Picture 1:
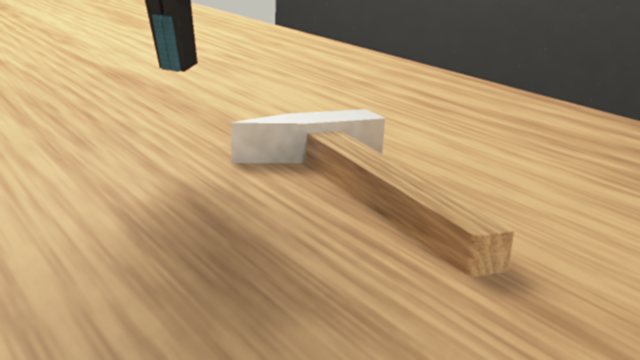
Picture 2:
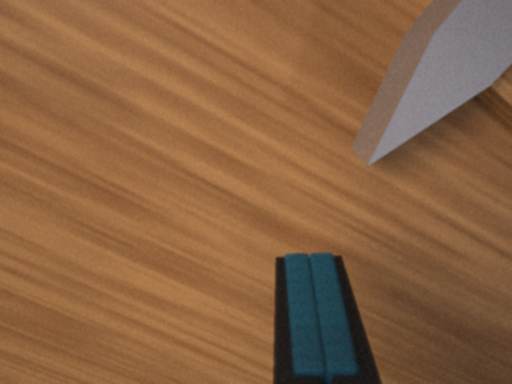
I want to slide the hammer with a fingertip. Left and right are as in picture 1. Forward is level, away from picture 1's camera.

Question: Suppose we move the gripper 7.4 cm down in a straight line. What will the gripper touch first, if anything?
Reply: The table
